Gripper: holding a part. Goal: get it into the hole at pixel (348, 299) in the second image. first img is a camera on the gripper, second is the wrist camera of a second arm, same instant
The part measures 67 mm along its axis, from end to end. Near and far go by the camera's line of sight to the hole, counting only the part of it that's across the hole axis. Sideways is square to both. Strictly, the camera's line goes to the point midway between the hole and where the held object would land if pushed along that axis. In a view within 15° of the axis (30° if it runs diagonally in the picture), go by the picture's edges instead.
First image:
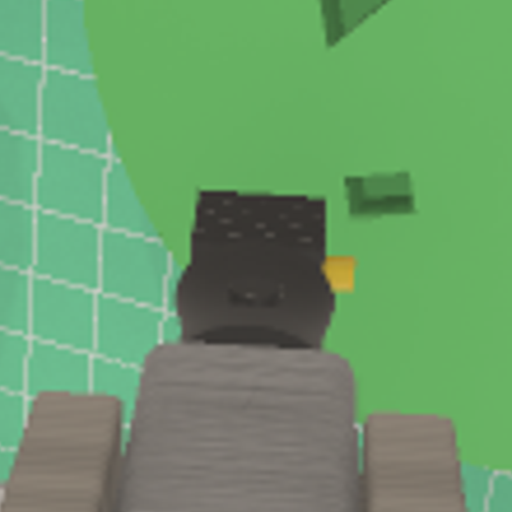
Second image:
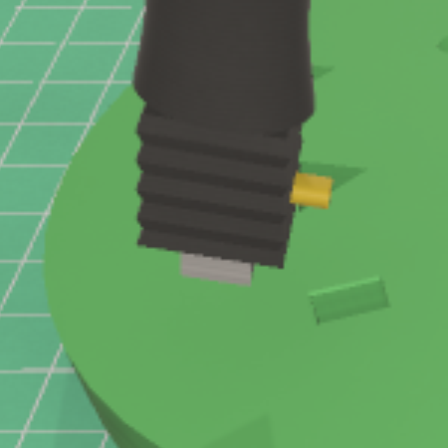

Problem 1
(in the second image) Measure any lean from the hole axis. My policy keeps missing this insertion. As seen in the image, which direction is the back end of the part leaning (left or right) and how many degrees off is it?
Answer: Right, 17 degrees
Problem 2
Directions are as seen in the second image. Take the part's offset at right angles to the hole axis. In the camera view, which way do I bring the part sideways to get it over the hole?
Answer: To the right
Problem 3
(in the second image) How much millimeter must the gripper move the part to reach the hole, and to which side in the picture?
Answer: 10.4 mm to the right
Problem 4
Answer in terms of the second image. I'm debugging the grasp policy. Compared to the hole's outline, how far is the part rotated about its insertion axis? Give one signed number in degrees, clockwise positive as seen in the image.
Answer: 14°
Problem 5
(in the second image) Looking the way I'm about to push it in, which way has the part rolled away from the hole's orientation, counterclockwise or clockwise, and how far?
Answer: Clockwise, 14°.
